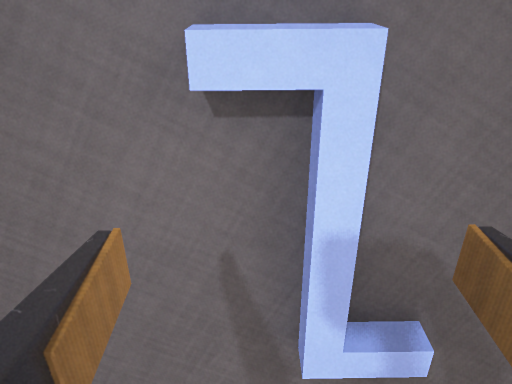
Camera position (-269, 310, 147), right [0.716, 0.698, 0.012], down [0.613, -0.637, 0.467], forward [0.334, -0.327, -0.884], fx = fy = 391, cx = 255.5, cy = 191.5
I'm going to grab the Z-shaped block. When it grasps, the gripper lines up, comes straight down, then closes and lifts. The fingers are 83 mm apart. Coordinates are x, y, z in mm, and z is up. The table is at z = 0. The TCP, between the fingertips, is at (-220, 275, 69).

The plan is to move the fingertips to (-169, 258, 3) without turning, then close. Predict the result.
It's held firmly, and lifts cleanly.

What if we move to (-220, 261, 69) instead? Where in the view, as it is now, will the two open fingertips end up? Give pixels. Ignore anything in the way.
(94, 287) and (412, 284)

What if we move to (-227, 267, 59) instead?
(100, 239) and (406, 236)

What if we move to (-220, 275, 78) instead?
(115, 281) and (478, 277)

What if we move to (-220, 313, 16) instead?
(237, 93) and (483, 91)

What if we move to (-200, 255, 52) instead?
(157, 296) and (416, 293)

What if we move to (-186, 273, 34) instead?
(230, 254) and (460, 251)

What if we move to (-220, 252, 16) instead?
(129, 207) and (343, 205)
